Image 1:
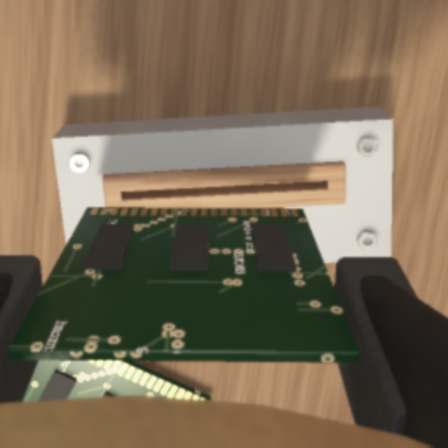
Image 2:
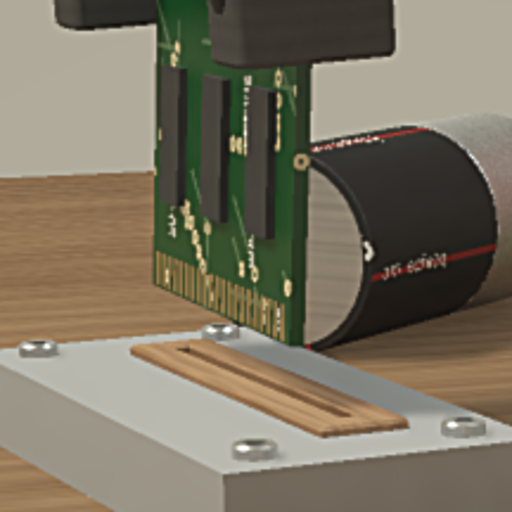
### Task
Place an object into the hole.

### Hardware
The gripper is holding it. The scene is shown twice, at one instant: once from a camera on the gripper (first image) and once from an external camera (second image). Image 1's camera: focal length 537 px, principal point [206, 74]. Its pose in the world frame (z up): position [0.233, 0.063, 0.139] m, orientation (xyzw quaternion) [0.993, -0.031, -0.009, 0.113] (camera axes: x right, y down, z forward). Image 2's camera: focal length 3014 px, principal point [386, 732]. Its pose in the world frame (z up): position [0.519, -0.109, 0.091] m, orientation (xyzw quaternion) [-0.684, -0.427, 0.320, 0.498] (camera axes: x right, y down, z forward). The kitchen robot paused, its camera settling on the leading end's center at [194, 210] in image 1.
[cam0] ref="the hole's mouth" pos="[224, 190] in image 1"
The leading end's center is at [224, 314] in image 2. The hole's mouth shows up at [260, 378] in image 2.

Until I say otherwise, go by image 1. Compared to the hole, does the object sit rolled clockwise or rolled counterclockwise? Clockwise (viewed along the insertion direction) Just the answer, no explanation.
Clockwise
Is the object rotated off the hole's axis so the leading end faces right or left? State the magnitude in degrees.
0 deg
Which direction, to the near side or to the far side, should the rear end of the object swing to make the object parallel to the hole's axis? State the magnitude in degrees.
Far side, 3 deg
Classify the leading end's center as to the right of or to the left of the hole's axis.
Left
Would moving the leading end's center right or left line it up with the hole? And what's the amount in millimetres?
Right, 6.1 mm
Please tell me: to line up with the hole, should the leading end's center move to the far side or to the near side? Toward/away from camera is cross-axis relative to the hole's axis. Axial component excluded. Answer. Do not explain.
Near side
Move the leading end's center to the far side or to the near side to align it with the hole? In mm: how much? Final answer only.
Near side, 1.8 mm
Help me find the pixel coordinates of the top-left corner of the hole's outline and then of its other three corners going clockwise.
[121, 192], [328, 180], [328, 189], [121, 200]
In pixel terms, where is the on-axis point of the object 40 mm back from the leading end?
[184, 339]
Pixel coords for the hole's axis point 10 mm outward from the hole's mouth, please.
[225, 212]
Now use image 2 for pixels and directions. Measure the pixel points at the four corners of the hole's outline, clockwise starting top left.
[172, 346], [189, 345], [359, 415], [341, 416]
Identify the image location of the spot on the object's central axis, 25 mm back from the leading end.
[228, 71]
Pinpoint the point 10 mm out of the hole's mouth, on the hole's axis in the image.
[258, 282]
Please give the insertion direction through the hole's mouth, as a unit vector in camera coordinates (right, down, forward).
[0.01, 0.95, 0.30]
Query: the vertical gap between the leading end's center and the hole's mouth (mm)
5.9 mm
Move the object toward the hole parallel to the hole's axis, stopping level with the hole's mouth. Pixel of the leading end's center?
[225, 370]
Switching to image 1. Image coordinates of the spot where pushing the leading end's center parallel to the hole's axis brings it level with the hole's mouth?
[195, 197]
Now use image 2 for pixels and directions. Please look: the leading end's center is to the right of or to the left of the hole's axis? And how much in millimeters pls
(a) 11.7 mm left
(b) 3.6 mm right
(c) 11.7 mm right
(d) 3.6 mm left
d
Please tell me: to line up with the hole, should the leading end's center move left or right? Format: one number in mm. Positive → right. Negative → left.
+3.6
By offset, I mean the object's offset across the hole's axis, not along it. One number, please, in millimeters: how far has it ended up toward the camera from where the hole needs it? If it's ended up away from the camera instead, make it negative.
-5.3 mm
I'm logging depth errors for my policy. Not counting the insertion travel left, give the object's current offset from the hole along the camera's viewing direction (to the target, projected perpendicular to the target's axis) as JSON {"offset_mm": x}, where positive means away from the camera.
{"offset_mm": 5.3}
